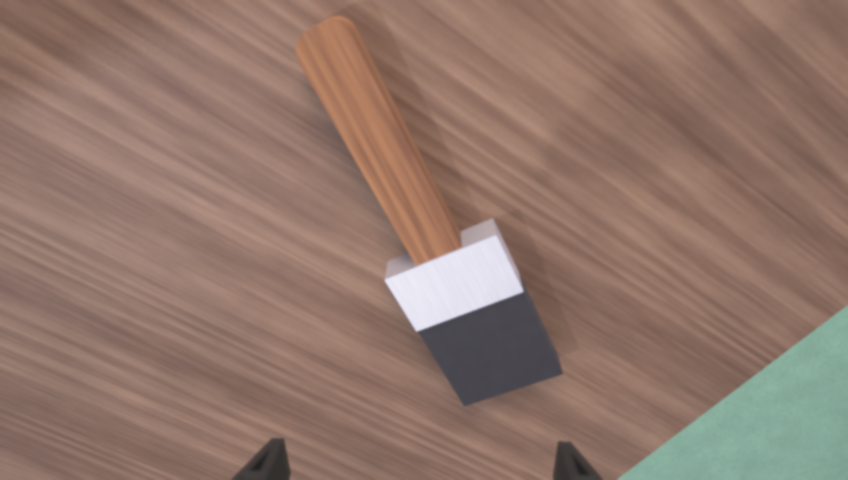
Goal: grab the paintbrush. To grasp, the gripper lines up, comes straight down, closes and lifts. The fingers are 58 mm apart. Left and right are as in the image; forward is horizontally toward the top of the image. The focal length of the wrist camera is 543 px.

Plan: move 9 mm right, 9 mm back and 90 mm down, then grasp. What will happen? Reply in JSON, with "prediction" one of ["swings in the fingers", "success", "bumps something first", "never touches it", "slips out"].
{"prediction": "success"}

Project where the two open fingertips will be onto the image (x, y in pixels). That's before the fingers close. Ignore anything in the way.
[373, 269] and [530, 270]

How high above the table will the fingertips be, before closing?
8 mm

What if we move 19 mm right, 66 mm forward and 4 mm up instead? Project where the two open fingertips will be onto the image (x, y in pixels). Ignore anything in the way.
[352, 188] and [742, 187]

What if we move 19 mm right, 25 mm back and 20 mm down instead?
[387, 459] and [602, 462]

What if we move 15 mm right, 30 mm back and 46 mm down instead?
[381, 399] and [565, 401]

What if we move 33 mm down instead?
[317, 353] and [532, 354]

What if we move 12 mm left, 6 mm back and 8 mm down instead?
[247, 445] and [493, 448]

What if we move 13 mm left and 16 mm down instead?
[250, 398] and [487, 400]
